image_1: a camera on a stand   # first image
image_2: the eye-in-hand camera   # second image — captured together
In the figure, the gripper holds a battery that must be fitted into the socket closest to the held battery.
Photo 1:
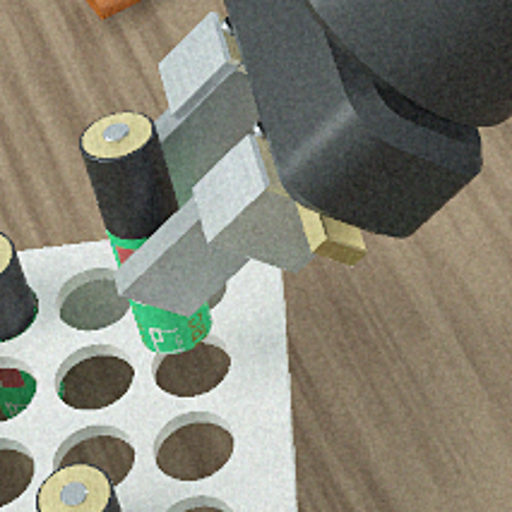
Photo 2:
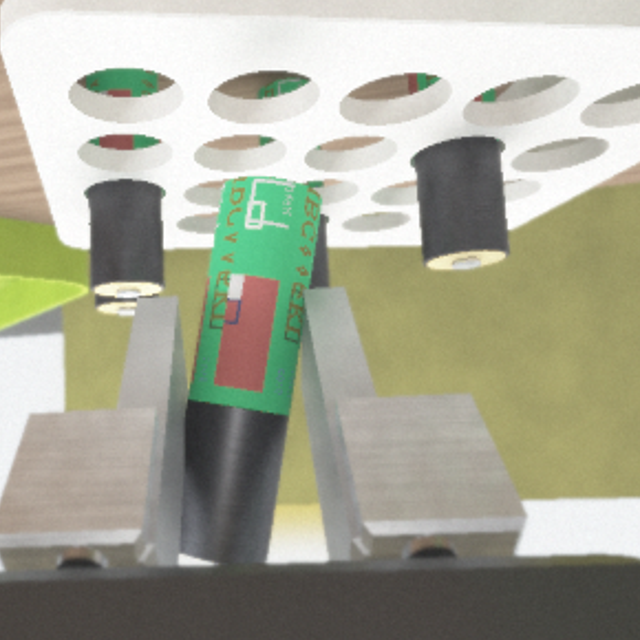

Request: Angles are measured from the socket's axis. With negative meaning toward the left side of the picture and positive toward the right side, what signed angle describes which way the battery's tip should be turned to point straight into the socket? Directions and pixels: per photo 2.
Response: -11.8°

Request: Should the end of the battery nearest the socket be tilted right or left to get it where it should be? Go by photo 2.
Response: left

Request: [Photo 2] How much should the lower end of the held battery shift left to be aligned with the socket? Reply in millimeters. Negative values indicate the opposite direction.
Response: 0.6

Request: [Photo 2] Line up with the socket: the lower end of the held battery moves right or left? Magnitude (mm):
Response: left, 0.6 mm

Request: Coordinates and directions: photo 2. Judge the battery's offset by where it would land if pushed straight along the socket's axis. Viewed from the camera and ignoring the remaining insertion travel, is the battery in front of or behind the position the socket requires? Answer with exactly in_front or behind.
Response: behind

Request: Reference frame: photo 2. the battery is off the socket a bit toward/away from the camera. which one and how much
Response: away, 1.2 mm

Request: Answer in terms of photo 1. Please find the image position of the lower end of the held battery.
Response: (177, 329)

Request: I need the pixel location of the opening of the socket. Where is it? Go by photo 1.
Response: (191, 363)

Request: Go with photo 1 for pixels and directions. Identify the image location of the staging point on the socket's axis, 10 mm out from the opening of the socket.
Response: (185, 342)

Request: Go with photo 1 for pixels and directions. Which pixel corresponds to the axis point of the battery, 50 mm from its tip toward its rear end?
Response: (131, 182)

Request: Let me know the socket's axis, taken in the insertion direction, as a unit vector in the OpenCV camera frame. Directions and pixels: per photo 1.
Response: [0.01, 0.67, 0.74]

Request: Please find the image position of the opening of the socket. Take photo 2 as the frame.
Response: (263, 99)

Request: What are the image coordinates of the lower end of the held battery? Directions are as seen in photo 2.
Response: (272, 192)

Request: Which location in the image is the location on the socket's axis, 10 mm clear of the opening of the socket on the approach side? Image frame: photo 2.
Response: (266, 152)

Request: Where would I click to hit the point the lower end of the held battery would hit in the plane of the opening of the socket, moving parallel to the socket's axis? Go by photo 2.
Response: (267, 102)

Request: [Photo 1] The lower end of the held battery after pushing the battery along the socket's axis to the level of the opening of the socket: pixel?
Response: (187, 367)
